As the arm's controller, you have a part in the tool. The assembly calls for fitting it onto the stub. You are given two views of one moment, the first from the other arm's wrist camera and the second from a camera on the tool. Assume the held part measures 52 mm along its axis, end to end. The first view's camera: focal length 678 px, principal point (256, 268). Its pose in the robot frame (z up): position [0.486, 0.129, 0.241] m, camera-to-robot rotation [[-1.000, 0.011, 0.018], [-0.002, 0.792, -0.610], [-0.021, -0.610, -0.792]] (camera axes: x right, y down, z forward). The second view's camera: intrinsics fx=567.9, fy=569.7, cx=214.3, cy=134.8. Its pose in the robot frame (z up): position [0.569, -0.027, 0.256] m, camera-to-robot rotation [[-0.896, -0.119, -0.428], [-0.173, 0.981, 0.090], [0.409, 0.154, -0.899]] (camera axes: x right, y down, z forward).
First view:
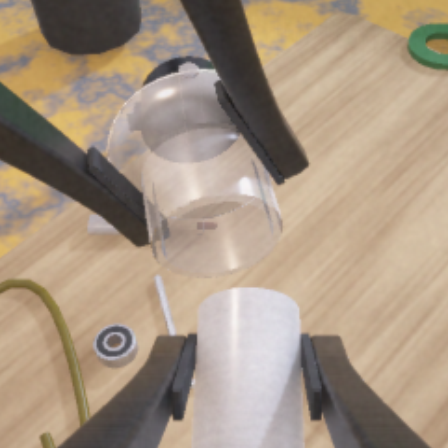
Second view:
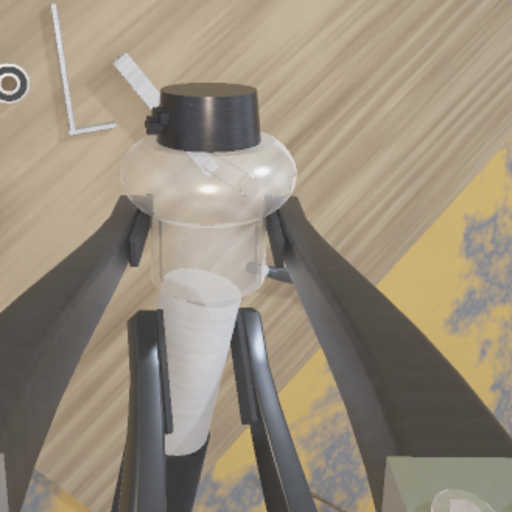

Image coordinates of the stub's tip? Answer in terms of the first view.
(248, 313)
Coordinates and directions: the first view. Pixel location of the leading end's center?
(218, 239)
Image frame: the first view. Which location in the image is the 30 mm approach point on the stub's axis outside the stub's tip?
(249, 214)
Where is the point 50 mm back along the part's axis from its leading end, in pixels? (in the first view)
(186, 98)
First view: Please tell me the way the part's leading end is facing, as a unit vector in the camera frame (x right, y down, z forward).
[0.21, 0.81, -0.56]
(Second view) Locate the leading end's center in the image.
(208, 274)
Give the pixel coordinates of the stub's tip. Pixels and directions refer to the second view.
(202, 287)
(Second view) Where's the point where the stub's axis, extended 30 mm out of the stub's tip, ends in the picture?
(222, 196)
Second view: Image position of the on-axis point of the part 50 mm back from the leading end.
(208, 97)
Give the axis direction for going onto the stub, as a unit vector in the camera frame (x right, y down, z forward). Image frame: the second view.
[-0.21, 0.96, 0.18]
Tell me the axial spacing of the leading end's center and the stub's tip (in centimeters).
1.18 cm
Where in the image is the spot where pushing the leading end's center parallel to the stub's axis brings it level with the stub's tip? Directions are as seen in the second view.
(199, 312)
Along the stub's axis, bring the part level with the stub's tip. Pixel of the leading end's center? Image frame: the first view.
(216, 282)
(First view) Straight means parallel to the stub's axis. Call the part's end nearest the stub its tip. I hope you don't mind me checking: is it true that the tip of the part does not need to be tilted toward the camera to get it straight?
Yes
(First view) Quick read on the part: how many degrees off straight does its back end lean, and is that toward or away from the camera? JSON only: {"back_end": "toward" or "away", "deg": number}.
{"back_end": "away", "deg": 3}
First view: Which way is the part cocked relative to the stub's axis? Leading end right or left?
right
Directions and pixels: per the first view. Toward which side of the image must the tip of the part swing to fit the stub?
Left
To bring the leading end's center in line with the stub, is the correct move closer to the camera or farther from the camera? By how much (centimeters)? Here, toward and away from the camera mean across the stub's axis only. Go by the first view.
farther, 1.44 cm
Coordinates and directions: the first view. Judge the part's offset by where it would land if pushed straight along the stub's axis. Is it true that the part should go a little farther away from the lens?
Yes
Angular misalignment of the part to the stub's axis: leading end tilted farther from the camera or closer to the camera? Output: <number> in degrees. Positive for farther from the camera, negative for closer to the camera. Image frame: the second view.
4
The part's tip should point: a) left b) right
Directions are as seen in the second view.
a
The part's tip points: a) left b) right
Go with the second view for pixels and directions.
b
